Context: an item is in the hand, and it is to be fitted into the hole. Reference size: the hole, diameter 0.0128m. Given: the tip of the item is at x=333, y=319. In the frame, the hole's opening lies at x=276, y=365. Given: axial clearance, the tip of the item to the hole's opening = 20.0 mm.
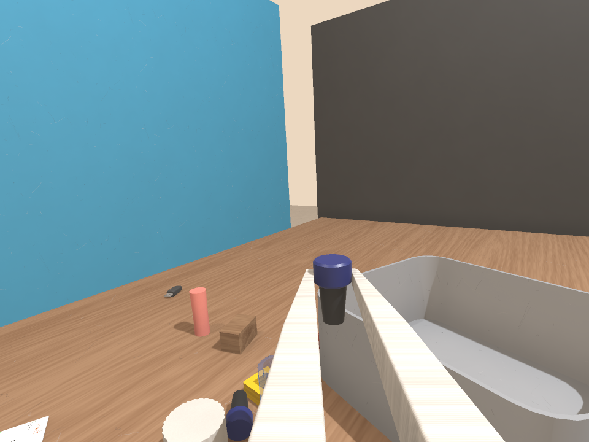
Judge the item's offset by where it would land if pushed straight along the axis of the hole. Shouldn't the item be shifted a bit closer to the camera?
Yes
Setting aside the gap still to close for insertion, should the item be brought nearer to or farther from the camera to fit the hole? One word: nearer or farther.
nearer
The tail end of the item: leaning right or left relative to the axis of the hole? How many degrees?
0°
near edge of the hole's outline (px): x=275, y=373
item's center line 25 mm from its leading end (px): x=332, y=269
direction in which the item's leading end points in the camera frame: [0.05, 0.98, 0.21]
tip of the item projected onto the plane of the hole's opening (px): x=334, y=357
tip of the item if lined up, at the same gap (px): x=273, y=326
